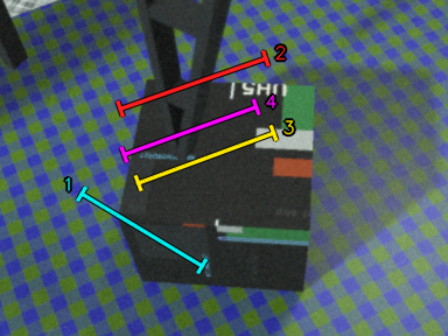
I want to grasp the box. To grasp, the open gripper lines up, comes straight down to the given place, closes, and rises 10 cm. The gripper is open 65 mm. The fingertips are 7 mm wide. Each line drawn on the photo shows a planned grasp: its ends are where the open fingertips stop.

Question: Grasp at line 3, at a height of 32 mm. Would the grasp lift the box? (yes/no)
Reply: no
